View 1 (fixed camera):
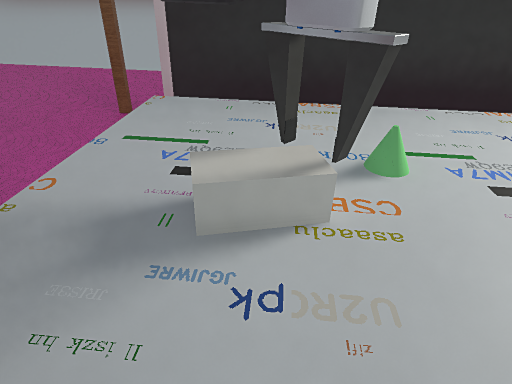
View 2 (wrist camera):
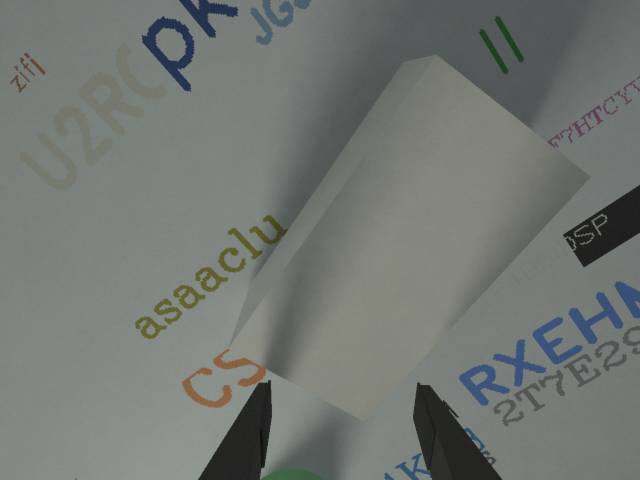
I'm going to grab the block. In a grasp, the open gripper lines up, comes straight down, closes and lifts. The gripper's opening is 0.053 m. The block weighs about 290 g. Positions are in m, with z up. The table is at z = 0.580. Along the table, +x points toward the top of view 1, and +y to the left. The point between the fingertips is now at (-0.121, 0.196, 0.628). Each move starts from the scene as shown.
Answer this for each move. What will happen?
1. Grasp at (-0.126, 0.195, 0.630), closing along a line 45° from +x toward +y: The fingers miss it, and close on air.
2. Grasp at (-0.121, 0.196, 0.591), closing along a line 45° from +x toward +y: It slips out as the fingers close.
